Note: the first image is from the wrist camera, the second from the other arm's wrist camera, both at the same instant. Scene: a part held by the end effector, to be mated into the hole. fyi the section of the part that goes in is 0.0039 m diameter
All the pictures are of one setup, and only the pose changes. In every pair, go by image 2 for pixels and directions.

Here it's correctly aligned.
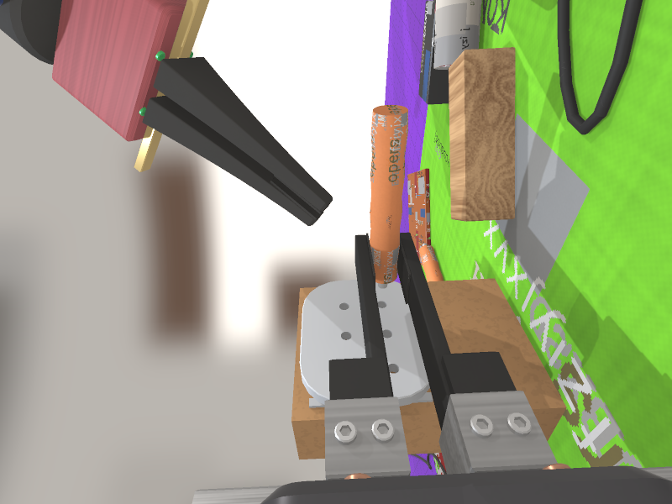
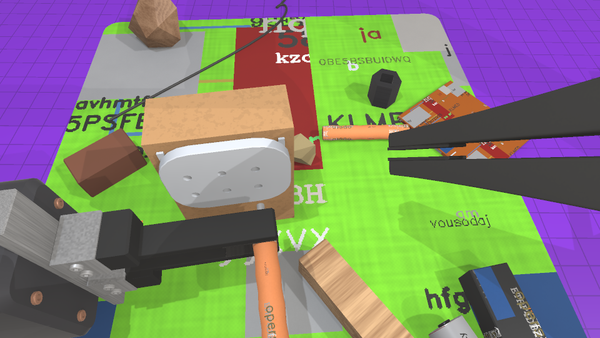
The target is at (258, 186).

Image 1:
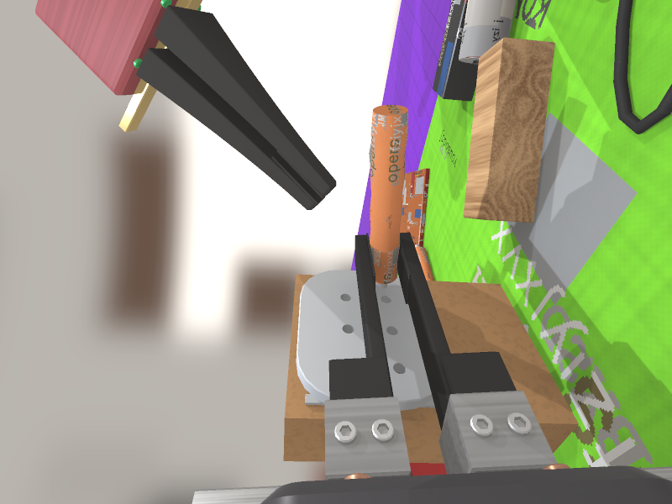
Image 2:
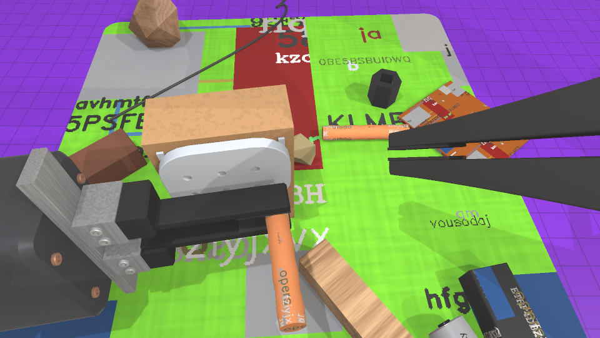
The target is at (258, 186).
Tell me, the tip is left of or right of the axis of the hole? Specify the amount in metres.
0.007 m right
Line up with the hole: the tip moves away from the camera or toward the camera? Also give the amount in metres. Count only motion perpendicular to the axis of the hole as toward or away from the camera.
0.001 m away
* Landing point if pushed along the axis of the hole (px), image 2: (272, 183)

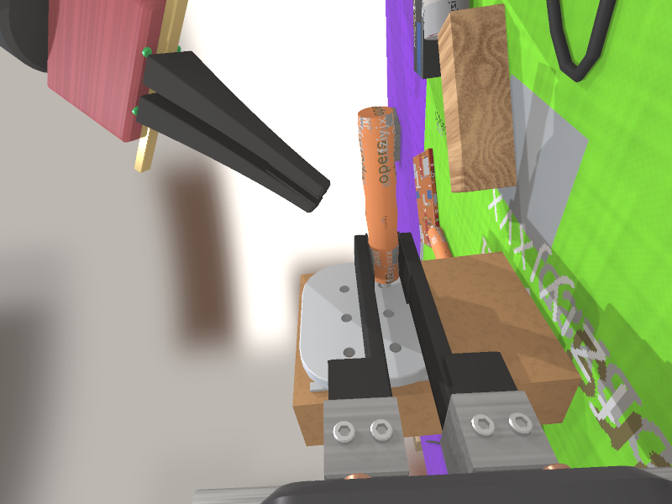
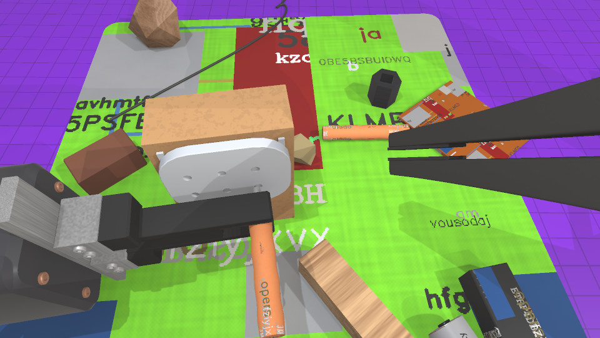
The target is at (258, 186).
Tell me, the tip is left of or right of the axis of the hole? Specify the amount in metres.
0.001 m left
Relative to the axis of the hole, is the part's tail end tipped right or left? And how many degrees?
0 deg
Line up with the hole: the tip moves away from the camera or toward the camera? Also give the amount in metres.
0.001 m toward
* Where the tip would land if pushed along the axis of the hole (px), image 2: (256, 187)

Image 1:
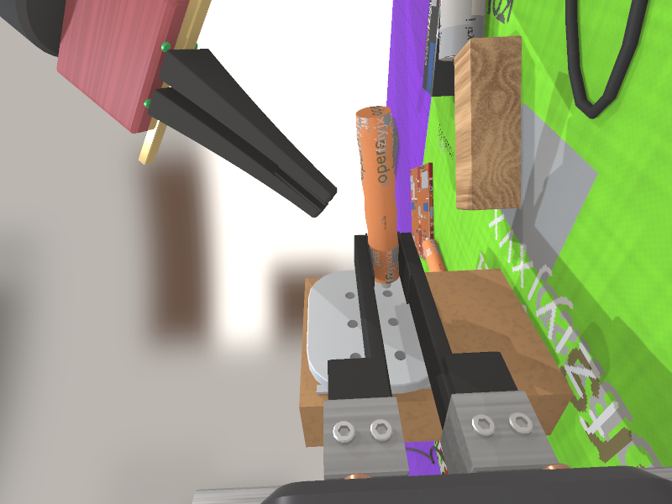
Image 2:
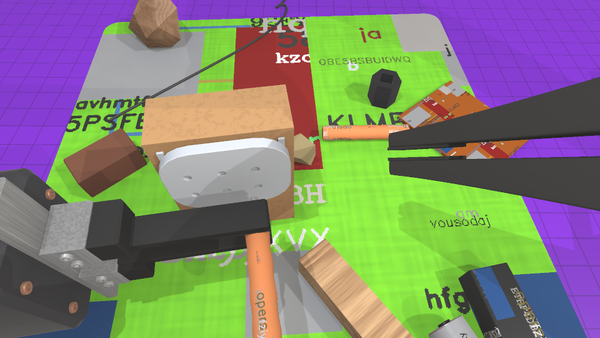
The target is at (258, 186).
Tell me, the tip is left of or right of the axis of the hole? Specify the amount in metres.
0.003 m left
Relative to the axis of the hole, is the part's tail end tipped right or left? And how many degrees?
0 deg
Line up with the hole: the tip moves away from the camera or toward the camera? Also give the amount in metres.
0.001 m away
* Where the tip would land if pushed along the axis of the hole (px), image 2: (252, 185)

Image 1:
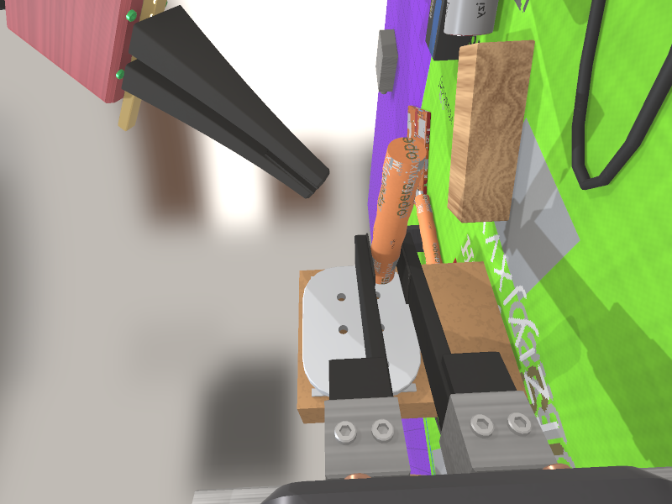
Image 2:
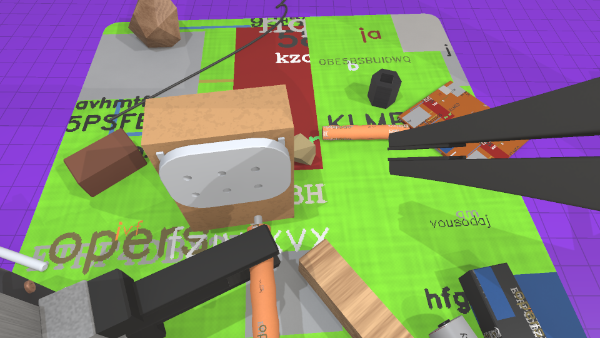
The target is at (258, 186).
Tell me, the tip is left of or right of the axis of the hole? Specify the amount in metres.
0.002 m left
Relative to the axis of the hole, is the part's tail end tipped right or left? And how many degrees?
2 deg left
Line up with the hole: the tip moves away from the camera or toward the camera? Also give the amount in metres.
0.000 m
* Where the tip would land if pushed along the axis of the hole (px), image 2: (254, 186)

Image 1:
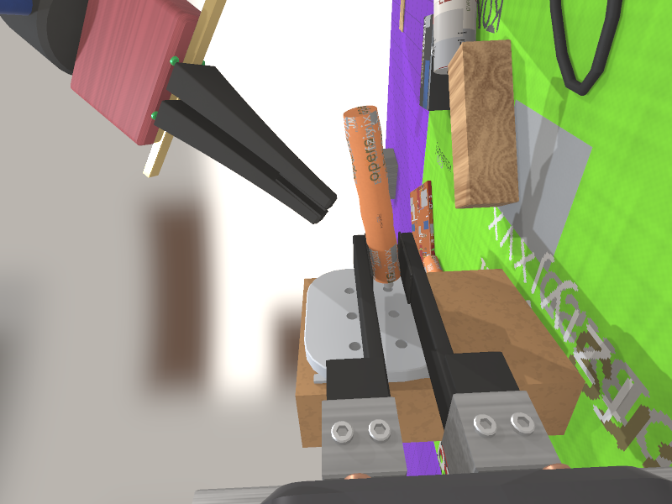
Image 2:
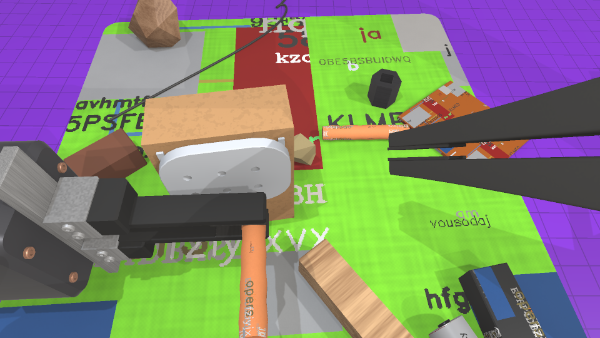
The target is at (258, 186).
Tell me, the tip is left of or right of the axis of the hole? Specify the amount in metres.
0.003 m left
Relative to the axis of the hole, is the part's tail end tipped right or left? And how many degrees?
5 deg left
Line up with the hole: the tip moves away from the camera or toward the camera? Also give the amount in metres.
0.000 m
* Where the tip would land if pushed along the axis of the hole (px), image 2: (253, 186)
